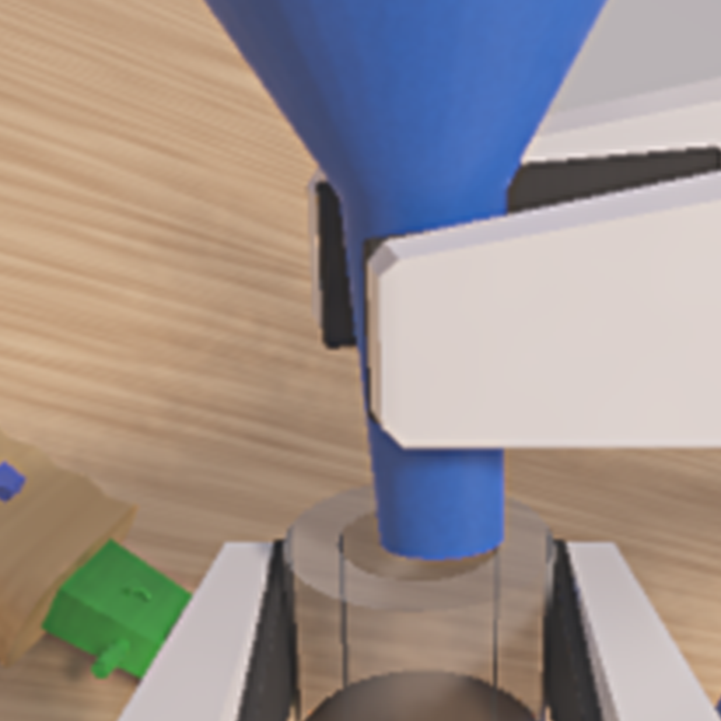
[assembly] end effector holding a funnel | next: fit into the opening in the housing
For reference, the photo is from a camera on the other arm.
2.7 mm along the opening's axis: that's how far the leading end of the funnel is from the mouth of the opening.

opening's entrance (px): (418, 540)
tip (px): (442, 539)
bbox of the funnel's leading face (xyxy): [380, 520, 504, 559]
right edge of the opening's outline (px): (499, 540)
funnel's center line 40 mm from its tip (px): (415, 64)
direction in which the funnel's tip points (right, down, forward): [0.06, 0.95, 0.29]
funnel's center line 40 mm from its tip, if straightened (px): (441, 75)
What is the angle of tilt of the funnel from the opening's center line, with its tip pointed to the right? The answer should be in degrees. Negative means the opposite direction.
3
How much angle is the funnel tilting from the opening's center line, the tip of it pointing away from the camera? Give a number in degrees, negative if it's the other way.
-11
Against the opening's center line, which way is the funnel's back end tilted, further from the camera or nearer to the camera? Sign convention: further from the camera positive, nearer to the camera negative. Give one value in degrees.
11
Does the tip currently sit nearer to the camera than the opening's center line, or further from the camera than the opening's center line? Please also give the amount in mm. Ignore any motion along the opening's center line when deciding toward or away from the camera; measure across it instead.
nearer, 4.6 mm
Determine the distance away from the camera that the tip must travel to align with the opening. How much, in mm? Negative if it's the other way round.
4.6
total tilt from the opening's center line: 11 degrees
